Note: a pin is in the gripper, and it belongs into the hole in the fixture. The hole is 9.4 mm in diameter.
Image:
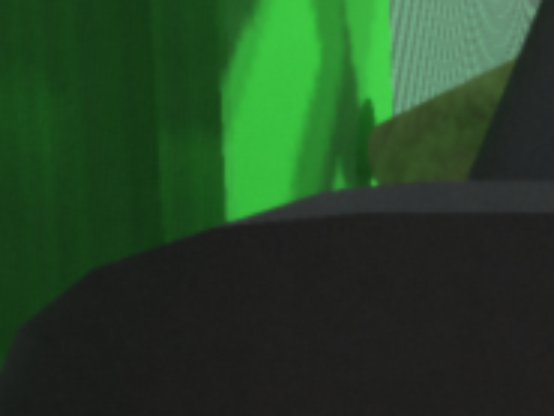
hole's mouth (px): x=366, y=147
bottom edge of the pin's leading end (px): x=412, y=214
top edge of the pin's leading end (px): x=387, y=121
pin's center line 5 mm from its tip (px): x=443, y=147
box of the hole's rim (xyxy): [356, 97, 376, 197]
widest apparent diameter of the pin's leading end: 98 px
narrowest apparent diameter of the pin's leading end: 55 px
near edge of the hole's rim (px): x=356, y=146
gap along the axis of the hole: 0.004 m
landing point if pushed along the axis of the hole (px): x=355, y=167
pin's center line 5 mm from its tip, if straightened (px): x=455, y=167
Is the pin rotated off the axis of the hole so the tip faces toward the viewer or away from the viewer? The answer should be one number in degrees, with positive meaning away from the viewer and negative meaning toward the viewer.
26
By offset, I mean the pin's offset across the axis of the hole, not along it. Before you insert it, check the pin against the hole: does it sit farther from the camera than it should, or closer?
Closer
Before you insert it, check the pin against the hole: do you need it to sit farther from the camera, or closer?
Farther
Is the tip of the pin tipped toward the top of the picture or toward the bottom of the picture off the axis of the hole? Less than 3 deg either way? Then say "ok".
down
